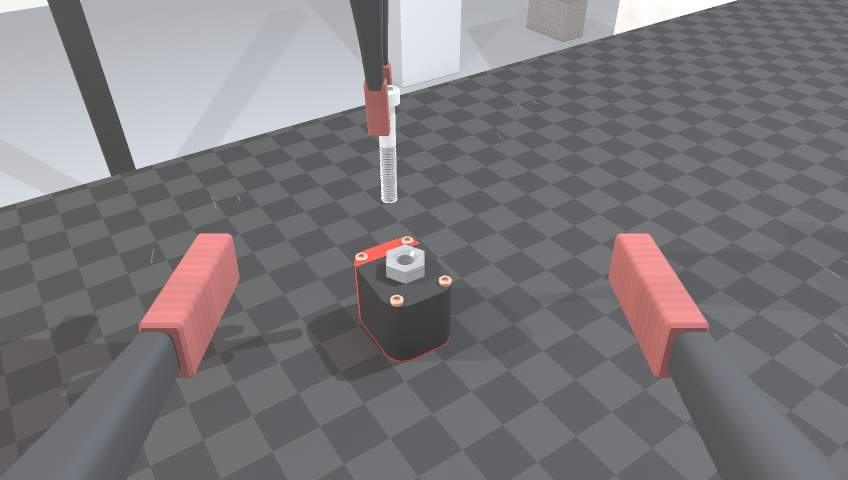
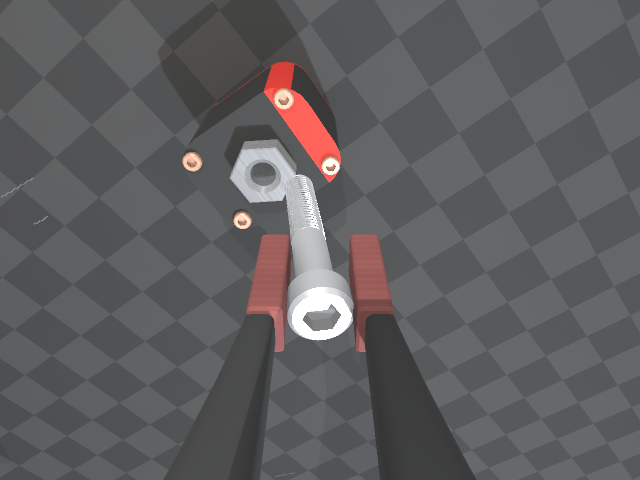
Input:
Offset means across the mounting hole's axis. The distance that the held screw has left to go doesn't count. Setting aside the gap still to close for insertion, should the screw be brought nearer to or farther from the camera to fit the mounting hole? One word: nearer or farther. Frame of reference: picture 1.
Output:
nearer

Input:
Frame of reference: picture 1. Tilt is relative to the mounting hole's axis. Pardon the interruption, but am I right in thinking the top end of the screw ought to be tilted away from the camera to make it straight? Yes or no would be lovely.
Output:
No

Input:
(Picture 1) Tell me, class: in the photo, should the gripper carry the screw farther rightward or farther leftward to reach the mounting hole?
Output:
It should carry it farther rightward.

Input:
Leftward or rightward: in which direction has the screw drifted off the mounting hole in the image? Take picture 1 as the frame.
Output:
Leftward

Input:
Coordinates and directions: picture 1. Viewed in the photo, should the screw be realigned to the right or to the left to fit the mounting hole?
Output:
Right
